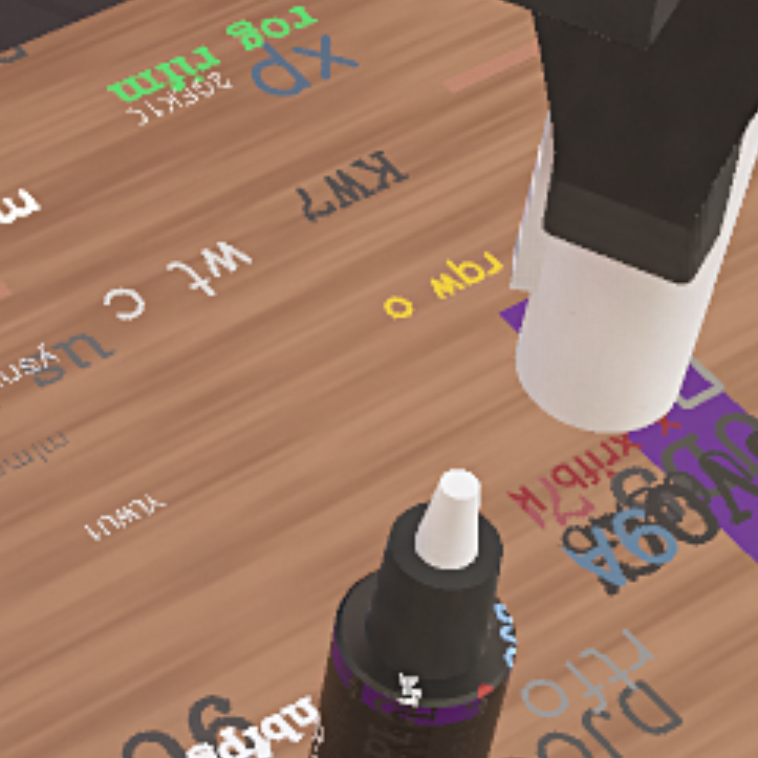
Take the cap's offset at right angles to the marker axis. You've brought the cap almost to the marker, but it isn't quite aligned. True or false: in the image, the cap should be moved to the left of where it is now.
True

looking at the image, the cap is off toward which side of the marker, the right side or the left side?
the right side

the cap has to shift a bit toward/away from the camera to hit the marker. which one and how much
away, 1.9 mm

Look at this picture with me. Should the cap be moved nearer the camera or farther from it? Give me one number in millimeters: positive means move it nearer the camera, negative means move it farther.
-1.9 mm

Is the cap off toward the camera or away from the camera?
toward the camera

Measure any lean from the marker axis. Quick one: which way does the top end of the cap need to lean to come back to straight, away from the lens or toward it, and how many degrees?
Away from the lens, 3°

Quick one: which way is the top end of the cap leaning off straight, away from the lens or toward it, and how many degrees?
Toward the lens, 3°
